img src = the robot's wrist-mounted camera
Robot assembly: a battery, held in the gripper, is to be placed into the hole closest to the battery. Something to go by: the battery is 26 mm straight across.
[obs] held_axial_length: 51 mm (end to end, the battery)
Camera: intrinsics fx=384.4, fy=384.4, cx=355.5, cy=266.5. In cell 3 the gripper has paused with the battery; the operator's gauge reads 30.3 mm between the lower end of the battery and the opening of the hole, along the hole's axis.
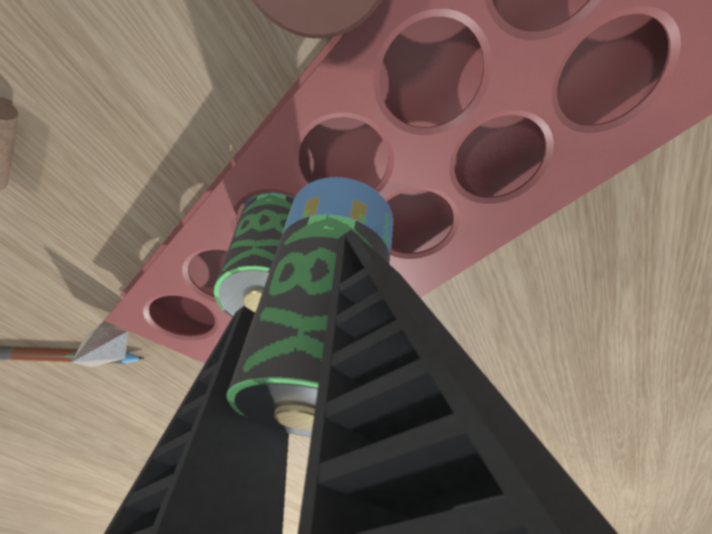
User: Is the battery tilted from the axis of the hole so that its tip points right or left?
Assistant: Right
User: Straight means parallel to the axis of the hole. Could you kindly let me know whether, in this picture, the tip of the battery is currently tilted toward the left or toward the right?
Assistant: The tip is tilted toward the right.
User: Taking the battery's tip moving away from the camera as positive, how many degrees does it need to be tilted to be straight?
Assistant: 6.7°
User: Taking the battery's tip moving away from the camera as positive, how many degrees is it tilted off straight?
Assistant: -6.7°
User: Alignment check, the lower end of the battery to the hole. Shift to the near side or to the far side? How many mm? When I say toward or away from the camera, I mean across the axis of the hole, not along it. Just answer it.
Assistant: 0 mm
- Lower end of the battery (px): [342, 218]
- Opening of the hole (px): [343, 163]
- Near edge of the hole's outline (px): [344, 118]
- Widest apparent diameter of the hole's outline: 90 px
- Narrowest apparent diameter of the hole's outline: 83 px
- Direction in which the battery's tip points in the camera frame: [0.11, -0.75, 0.65]
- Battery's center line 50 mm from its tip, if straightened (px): [337, 401]
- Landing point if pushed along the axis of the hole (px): [343, 162]
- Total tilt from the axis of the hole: 9.7°
